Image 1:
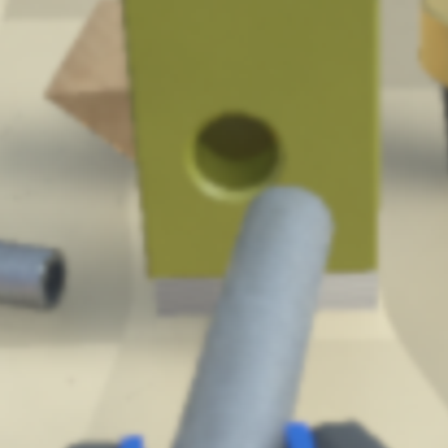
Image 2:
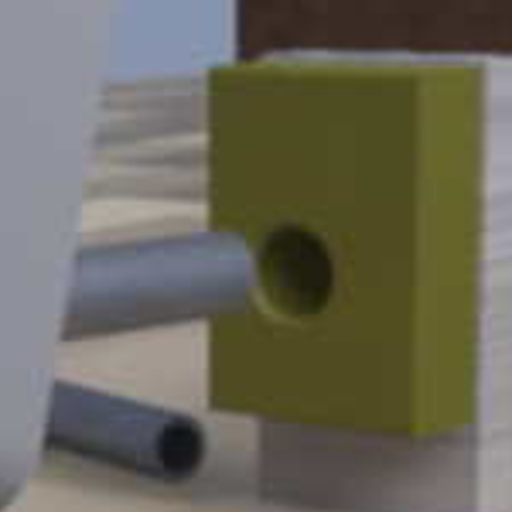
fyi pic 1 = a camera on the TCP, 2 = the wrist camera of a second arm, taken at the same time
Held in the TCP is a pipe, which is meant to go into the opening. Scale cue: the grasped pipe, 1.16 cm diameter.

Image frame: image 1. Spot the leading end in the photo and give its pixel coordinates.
(288, 224)

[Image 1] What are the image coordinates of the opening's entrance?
(235, 157)

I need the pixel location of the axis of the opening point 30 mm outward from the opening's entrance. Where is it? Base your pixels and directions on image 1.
(229, 260)

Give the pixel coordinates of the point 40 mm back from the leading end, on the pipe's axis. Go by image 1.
(238, 416)

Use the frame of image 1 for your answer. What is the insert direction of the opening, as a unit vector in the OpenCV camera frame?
[-0.02, -0.56, 0.83]

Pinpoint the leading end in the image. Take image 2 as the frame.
(223, 272)

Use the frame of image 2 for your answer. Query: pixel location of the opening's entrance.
(290, 274)

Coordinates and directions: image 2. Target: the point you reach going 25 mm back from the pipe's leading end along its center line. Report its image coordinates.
(88, 292)

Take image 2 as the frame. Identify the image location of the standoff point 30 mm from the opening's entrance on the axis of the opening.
(167, 298)

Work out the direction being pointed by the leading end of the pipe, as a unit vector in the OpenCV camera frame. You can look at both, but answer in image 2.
[0.72, -0.16, 0.68]

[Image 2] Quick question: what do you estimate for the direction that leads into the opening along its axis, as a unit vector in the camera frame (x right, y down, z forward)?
[0.61, -0.18, 0.77]

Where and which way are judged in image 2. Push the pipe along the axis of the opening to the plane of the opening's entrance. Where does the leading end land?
(335, 251)

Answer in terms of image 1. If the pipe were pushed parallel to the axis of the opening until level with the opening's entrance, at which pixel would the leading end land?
(285, 132)

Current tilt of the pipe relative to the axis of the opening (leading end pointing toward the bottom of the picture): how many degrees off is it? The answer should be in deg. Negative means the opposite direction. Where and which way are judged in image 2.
2

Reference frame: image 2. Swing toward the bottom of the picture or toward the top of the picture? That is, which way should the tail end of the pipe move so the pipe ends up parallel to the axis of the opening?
down

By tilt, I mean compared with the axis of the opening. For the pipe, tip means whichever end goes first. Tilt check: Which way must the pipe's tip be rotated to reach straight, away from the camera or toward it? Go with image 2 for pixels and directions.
The tip must be rotated 8° away from the camera.

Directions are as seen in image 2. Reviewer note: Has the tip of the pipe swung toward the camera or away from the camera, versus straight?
The tip has swung 8° toward the camera.

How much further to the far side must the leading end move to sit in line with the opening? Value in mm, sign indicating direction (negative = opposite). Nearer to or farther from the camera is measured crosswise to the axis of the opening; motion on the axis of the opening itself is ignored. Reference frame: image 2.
8.4

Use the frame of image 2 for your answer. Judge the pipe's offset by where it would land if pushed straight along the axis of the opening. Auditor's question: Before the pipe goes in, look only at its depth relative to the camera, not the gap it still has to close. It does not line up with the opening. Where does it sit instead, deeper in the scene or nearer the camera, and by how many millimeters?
Nearer the camera, 8.4 mm

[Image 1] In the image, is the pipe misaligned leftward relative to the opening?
No
